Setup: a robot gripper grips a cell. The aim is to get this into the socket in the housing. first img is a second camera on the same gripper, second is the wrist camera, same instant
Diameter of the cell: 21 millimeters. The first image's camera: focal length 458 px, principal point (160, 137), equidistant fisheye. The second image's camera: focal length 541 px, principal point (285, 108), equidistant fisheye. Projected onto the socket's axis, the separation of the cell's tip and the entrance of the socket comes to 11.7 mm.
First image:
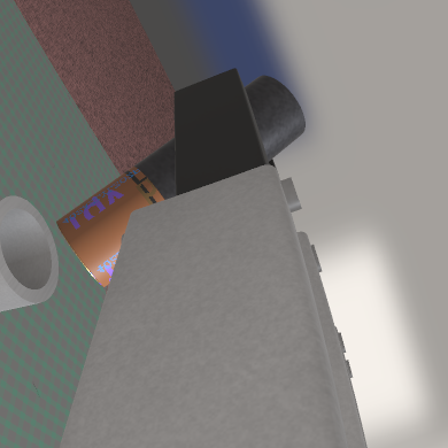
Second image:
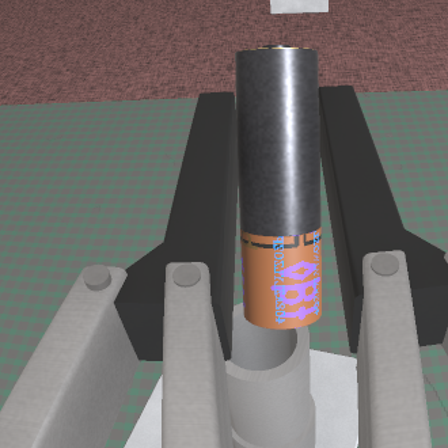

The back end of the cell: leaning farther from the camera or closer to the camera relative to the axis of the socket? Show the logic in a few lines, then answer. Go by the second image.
If it were straight, the cell would be seen about 36° from end-on
It's seen about 67° from end-on
Its back end leans 67 - 36 = 31° farther from the camera, so its tip points closer to the camera
So: farther

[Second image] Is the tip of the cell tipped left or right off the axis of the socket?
left

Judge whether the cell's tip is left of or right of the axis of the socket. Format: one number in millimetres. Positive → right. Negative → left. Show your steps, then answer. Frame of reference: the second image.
Tip at (282, 314), socket at (259, 338)
Gap along the axis ≈ 11.7 mm
Pushed straight in, it lands at (284, 337)
Its miss has a component of 25.2 px right
Scale that way ≈ 3.51 px/mm
Offset = 25.2 / 3.51 = 7.2 mm
So: 7.2
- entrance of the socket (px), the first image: (27, 248)
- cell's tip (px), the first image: (79, 255)
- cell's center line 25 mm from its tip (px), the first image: (156, 198)
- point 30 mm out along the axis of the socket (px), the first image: (129, 216)
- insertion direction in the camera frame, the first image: [-0.91, 0.35, 0.24]
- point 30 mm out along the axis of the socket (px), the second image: (250, 272)
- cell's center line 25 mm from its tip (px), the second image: (280, 225)
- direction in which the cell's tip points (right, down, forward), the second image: [0.02, 1.00, 0.03]
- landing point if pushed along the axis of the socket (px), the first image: (42, 265)
